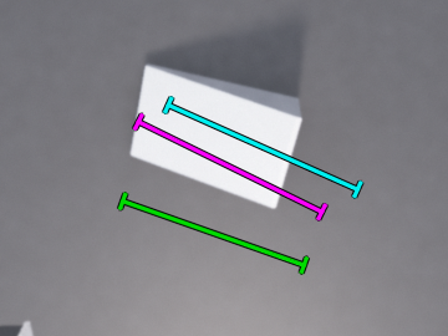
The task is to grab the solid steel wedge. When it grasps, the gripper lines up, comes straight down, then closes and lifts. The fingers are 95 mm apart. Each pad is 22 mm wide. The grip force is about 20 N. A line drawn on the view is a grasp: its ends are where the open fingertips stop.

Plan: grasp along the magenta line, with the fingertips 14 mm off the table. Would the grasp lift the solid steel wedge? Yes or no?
No
